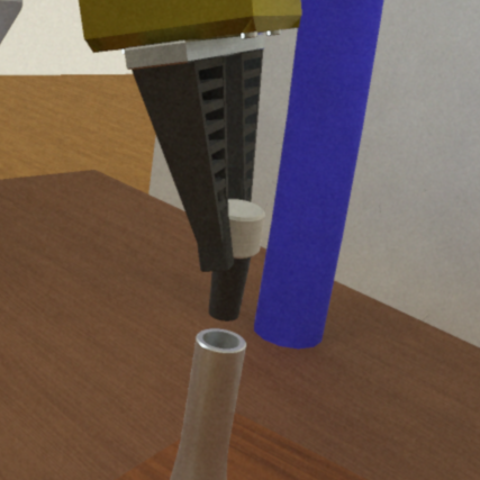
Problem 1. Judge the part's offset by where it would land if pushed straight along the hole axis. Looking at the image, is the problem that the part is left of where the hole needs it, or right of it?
It's left of it.
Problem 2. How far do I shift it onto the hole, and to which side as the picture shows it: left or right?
1 mm to the right
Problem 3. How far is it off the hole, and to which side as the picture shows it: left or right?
1 mm to the left
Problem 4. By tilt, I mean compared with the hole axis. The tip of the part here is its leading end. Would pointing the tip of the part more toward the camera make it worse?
No
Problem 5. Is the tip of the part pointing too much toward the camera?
No
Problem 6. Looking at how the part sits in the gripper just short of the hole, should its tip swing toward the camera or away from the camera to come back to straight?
Its tip should swing 4° toward the camera.
